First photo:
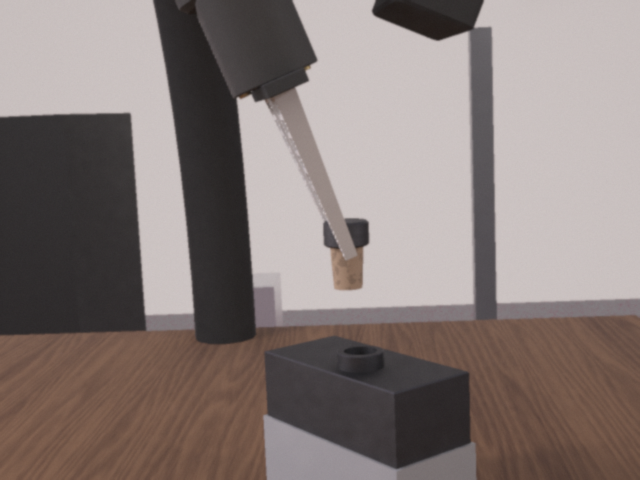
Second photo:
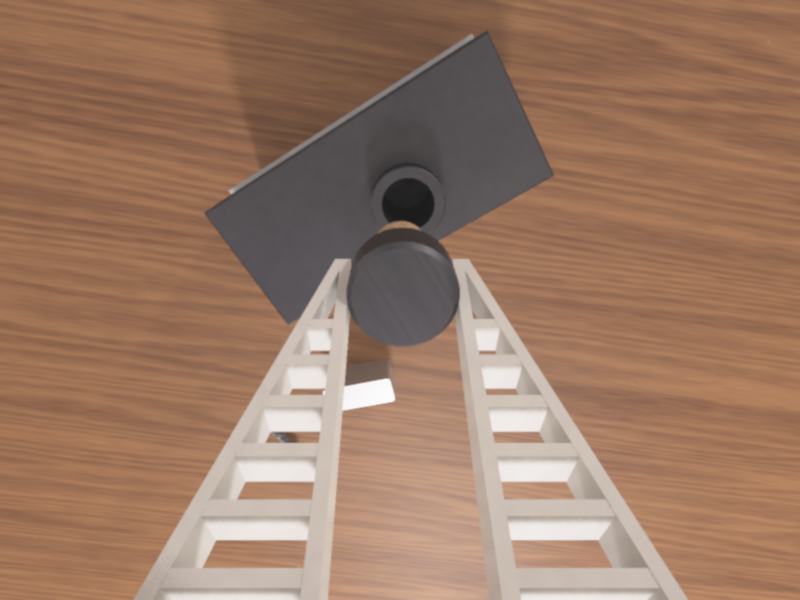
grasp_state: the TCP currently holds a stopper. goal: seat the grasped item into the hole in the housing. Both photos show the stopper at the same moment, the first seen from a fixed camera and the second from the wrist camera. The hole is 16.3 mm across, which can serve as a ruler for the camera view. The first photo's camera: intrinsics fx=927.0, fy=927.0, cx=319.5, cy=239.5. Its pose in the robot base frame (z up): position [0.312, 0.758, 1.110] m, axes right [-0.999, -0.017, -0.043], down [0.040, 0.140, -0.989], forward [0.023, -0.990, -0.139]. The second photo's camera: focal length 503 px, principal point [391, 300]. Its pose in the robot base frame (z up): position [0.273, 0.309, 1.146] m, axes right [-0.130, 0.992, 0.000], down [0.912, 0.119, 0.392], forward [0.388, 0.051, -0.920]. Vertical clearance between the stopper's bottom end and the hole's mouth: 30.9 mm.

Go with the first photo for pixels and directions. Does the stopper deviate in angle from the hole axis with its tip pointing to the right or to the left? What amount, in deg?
0 degrees

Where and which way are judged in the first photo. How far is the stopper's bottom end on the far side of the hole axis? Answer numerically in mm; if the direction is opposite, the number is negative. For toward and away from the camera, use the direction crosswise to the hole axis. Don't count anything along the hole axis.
+2.3

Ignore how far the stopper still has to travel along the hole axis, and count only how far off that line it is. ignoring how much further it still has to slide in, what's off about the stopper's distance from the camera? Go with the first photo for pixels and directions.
it's too far

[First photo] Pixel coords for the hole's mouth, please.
[360, 350]

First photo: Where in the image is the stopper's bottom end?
[348, 287]

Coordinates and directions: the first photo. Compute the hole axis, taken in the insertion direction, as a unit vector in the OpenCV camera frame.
[0.04, 0.99, 0.14]

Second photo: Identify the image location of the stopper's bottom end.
[400, 248]

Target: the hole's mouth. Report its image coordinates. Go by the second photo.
[408, 204]

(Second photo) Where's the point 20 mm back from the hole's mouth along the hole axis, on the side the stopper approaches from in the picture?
[410, 220]

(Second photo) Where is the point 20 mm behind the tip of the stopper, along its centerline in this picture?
[401, 275]

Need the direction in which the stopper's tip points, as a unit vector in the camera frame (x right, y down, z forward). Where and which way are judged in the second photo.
[0.00, -0.39, 0.92]

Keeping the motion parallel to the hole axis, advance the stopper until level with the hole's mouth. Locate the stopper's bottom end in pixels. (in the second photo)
[398, 218]

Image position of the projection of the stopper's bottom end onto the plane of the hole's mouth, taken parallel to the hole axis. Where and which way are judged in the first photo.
[350, 349]
